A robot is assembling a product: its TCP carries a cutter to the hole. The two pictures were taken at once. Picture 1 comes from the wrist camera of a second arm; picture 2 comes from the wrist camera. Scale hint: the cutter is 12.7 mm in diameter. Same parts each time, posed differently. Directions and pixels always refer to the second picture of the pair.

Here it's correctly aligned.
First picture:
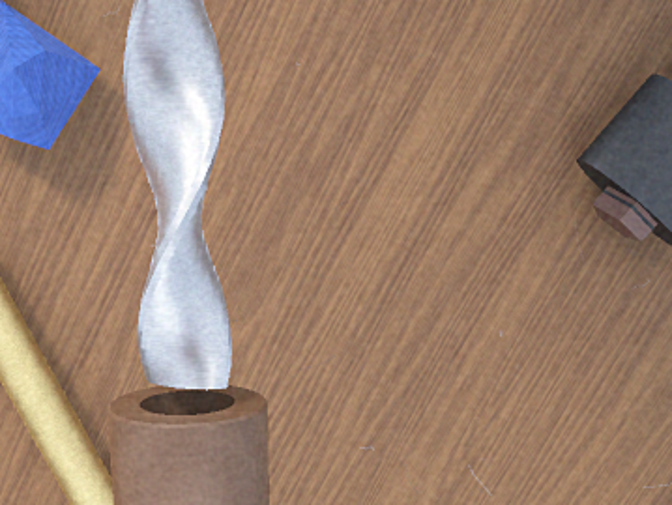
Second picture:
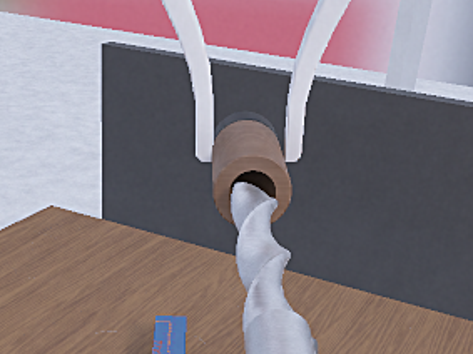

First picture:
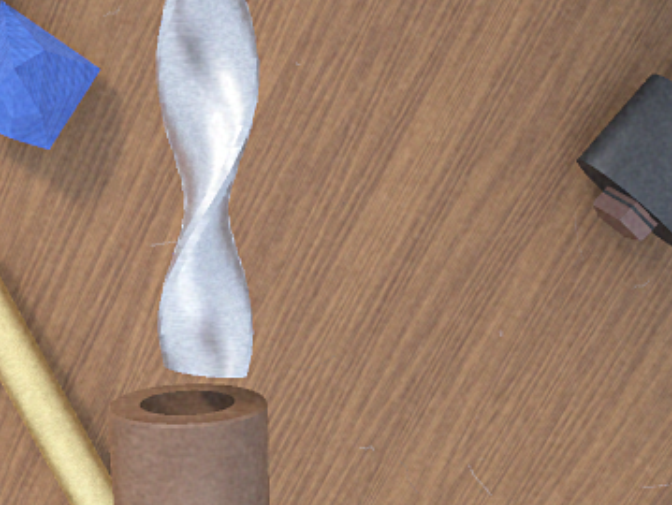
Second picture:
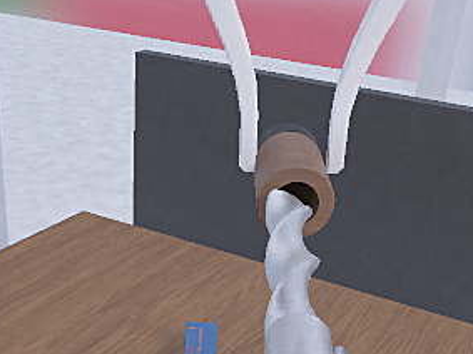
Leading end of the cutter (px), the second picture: (288, 204)
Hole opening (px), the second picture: (295, 203)
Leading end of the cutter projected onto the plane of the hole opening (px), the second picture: (287, 198)

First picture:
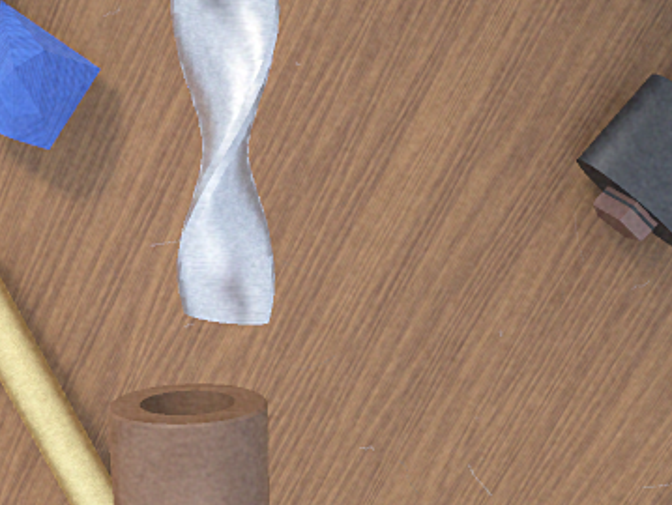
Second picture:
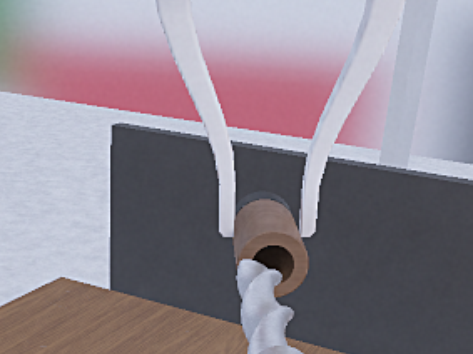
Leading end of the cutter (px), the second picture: (258, 273)
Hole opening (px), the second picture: (272, 265)
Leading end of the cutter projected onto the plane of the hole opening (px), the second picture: (255, 258)

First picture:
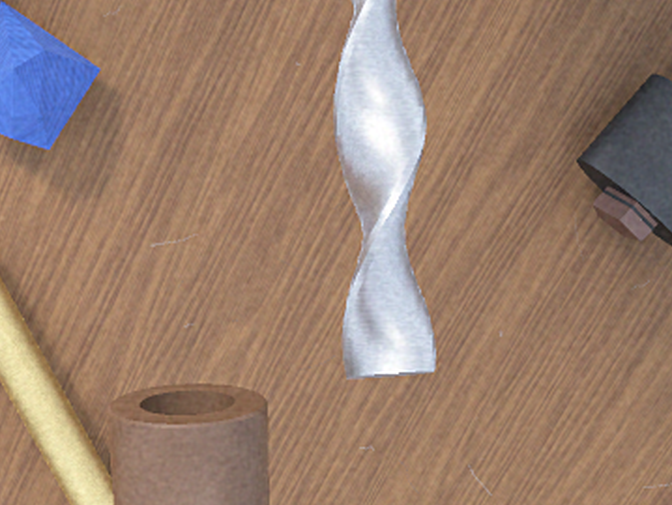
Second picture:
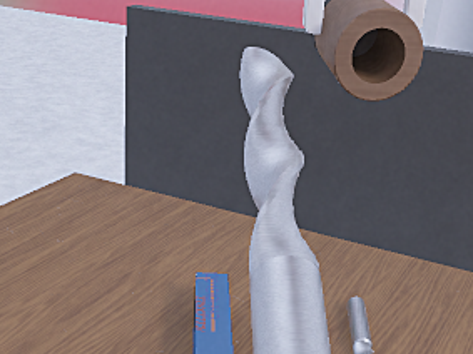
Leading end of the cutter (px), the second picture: (265, 62)
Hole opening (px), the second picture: (378, 56)
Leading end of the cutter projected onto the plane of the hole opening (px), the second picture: (264, 60)
